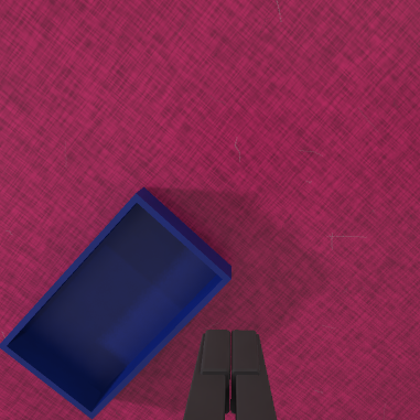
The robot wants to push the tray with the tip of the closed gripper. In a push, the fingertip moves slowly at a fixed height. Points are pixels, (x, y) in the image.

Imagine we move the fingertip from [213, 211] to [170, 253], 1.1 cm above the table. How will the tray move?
It slides along with almost no turn.
